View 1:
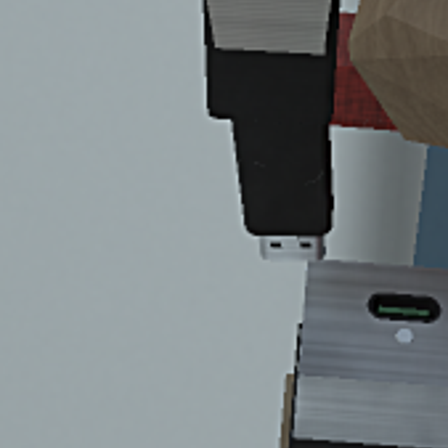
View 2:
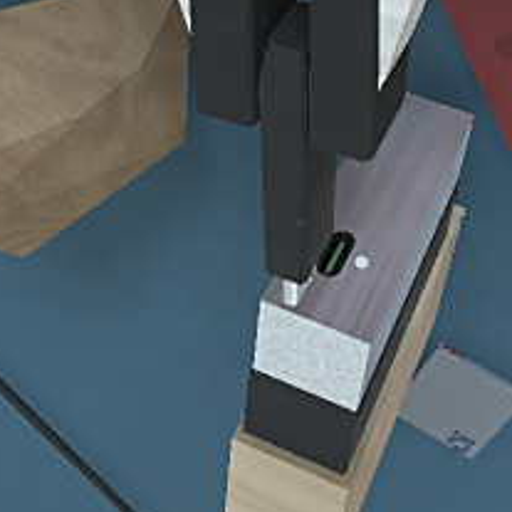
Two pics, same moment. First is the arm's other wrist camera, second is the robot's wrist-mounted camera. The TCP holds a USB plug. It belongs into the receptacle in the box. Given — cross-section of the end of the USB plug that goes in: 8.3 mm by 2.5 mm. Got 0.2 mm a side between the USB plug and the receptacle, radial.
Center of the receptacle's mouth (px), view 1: (404, 307)
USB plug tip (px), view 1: (293, 253)
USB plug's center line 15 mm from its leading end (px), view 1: (286, 173)
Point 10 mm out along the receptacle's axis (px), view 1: (413, 263)
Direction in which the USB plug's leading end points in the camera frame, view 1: [0.03, 0.79, 0.61]
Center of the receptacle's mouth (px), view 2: (336, 253)
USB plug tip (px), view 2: (299, 282)
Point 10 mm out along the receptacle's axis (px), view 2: (343, 208)
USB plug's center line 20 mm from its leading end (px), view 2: (300, 185)
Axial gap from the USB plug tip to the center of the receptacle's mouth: 9.5 mm
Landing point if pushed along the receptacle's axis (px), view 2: (293, 325)
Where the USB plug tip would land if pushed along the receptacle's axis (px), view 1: (290, 296)

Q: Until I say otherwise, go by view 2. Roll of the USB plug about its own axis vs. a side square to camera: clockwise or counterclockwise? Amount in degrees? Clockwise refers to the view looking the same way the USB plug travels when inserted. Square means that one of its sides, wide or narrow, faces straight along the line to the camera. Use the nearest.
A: 24° clockwise

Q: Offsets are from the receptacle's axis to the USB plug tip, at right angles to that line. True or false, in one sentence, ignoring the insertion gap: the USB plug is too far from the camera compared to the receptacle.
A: False, it is not too far from the camera.

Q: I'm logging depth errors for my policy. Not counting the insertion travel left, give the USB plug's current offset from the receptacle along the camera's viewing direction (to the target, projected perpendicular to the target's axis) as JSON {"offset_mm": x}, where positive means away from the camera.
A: {"offset_mm": -14.5}

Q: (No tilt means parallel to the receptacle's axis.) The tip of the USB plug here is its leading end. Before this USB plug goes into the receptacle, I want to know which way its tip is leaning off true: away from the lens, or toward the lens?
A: Away from the lens

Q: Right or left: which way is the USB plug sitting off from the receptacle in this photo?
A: left

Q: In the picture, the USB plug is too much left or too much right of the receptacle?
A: Too much left

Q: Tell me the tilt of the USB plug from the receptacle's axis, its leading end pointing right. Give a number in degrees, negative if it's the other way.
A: +5

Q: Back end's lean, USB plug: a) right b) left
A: b

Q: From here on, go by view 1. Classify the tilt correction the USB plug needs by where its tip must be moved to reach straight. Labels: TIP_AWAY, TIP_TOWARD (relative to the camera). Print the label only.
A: TIP_AWAY
